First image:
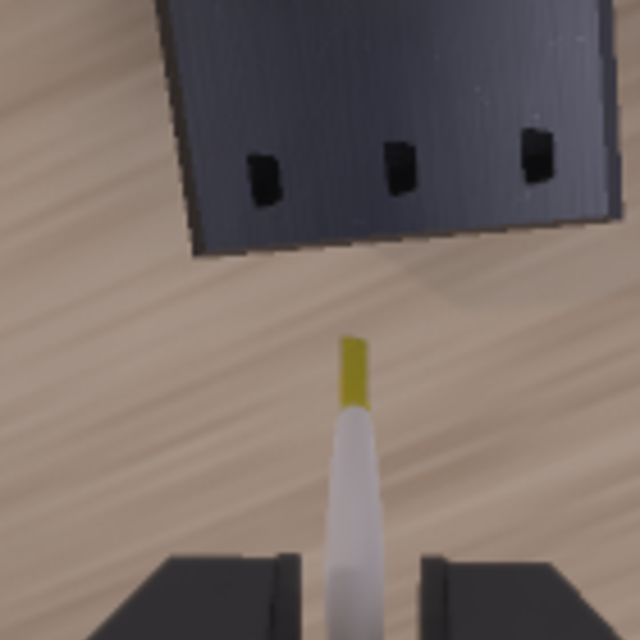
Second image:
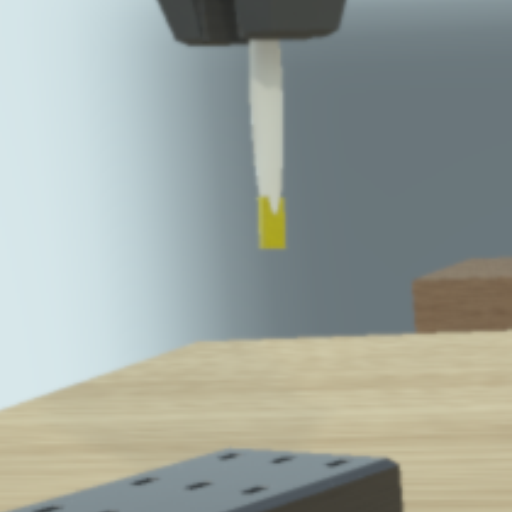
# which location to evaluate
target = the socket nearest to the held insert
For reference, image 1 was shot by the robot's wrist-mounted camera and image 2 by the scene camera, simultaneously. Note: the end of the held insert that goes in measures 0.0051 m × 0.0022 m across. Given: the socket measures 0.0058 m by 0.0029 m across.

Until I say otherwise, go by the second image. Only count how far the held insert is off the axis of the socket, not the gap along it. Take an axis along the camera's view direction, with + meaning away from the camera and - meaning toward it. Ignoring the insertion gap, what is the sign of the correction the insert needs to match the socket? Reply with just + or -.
+
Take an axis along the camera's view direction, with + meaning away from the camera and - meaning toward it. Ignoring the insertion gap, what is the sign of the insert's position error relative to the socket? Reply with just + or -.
-
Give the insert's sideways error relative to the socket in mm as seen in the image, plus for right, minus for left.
+2 mm
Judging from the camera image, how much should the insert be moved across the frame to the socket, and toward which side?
2 mm toward the left
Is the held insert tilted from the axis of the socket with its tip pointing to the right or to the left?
left
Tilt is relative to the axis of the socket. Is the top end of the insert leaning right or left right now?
Right
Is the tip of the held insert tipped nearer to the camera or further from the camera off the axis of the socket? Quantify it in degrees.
nearer, 4°
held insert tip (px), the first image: (353, 360)
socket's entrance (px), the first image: (400, 169)
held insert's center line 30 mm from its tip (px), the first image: (355, 599)
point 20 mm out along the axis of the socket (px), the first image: (401, 264)
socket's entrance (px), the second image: (282, 459)
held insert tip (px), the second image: (271, 248)
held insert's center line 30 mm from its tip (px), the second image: (265, 83)
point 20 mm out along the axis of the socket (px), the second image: (272, 355)
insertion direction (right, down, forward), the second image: [0.06, 0.98, 0.19]
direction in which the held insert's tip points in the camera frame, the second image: [0.02, 0.99, 0.10]
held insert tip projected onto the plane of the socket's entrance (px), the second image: (291, 462)
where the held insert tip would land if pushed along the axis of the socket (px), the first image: (358, 154)
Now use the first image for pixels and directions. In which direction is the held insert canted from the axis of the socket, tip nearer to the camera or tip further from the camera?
nearer
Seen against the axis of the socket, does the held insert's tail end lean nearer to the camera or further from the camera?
further
